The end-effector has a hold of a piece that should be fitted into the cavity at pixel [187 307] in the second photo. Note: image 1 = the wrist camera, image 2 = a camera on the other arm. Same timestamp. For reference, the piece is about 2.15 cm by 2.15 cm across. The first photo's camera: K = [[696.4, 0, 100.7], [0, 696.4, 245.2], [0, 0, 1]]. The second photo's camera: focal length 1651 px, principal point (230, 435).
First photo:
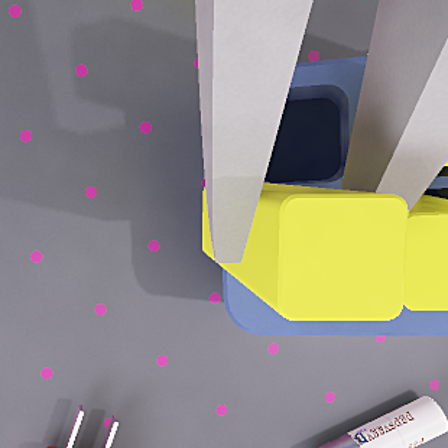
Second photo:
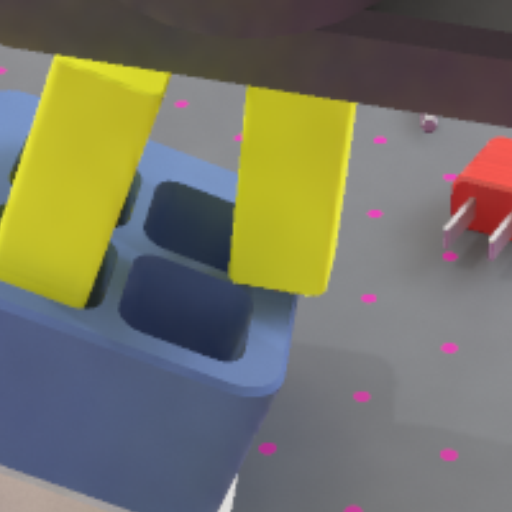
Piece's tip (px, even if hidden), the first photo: (238, 219)
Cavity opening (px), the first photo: (298, 135)
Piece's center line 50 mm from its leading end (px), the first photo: (282, 235)
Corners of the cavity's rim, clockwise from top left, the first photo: (247, 91), (348, 82), (350, 181), (251, 186)
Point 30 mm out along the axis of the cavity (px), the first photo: (299, 130)
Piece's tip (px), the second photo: (282, 265)
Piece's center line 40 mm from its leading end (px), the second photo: (302, 102)
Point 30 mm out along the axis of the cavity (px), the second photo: (236, 194)
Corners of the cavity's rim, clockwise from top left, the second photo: (136, 247), (256, 292), (241, 369), (113, 322)
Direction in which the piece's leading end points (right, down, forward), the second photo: [-0.08, 0.77, 0.63]
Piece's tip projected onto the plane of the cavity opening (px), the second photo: (277, 275)
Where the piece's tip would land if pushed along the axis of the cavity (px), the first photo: (239, 218)
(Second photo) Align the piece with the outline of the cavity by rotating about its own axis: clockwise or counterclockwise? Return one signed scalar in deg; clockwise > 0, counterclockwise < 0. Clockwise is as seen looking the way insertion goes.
-3.4
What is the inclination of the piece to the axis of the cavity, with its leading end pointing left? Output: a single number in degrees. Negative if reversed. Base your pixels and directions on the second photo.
-15.4
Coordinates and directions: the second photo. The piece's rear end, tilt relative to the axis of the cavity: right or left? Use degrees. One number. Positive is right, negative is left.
-15.4
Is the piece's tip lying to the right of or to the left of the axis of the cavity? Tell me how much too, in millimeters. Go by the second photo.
Right, 14.9 mm
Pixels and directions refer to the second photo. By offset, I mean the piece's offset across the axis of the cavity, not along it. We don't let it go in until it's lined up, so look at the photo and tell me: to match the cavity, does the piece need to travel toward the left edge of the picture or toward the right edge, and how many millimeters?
Toward the left edge, 14.9 mm
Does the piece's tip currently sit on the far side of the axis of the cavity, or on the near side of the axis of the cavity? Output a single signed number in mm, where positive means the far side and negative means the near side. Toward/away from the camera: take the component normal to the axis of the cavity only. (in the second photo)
+25.3
